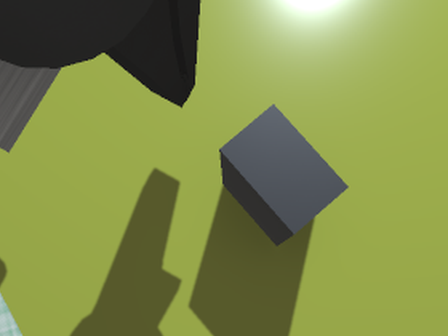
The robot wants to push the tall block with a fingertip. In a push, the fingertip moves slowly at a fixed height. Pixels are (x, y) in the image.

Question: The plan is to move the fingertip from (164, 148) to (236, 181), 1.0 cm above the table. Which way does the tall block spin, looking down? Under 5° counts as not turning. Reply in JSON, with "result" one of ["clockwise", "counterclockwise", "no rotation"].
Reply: {"result": "no rotation"}
